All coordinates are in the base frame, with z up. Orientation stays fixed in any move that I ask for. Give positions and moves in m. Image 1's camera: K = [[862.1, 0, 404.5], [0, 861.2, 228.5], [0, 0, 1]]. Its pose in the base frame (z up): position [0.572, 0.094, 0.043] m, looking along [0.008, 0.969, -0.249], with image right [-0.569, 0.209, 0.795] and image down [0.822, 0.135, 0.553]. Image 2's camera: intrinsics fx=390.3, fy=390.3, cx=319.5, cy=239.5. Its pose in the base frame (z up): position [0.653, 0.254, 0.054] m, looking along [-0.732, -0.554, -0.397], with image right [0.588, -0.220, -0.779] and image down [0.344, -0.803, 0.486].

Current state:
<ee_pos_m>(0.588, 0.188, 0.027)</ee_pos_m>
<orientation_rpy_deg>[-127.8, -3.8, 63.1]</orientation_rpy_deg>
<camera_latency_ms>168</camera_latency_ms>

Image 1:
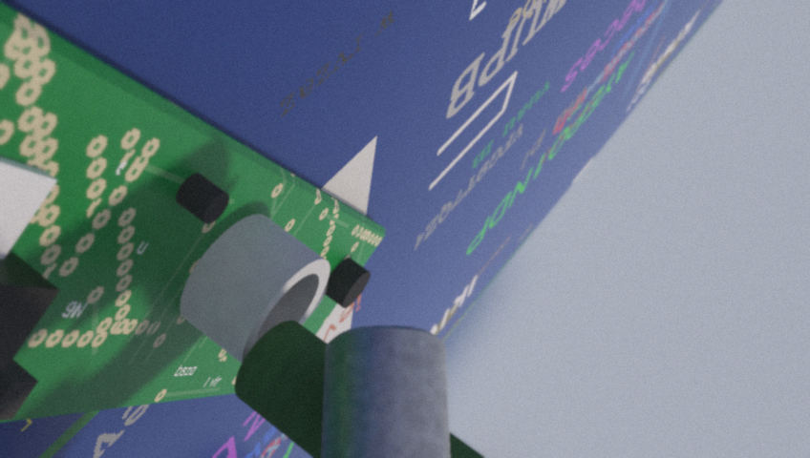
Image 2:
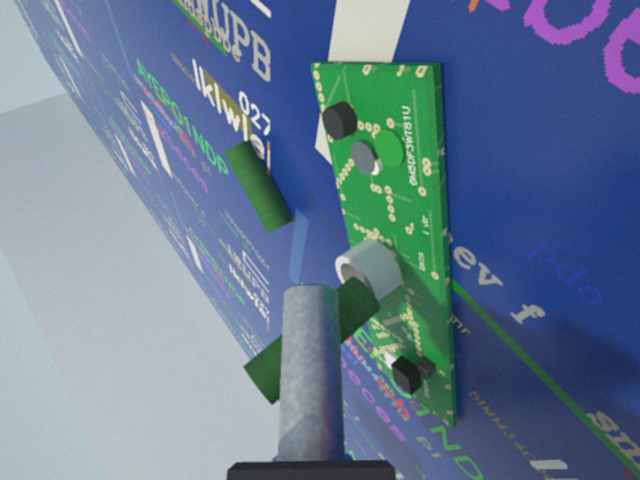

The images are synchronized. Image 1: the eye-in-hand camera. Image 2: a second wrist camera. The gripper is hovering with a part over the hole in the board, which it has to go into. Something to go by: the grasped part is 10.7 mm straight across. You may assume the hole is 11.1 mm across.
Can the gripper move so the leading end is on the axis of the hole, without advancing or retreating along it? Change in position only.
(-0.006, 0.000, 0.000)
